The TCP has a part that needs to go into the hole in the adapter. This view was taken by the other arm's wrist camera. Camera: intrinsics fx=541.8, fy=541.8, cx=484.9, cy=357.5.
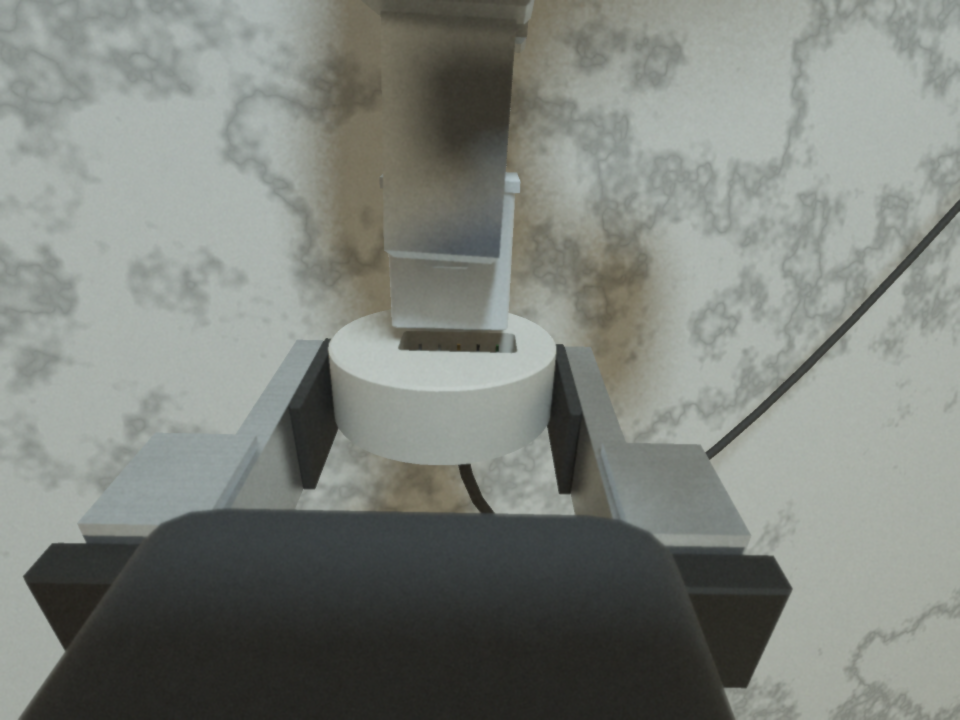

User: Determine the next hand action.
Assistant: Swing the part's rear end 3° away from the camera, pivoting on its leading end. Shift the part 1.6 mm right and 3.1 mm toward the camera. Then slide it straight in.

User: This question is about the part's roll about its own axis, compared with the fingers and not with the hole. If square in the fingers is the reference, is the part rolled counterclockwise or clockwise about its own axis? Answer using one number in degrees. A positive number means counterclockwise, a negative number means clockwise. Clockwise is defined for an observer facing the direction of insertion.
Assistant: 3
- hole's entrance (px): x=458, y=341
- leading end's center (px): x=451, y=319
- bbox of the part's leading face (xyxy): [391, 308, 507, 331]
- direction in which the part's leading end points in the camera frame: [-0.03, 0.89, 0.45]
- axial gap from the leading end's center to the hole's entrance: 3.9 mm
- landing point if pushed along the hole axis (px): x=451, y=336
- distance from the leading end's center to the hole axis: 3.5 mm
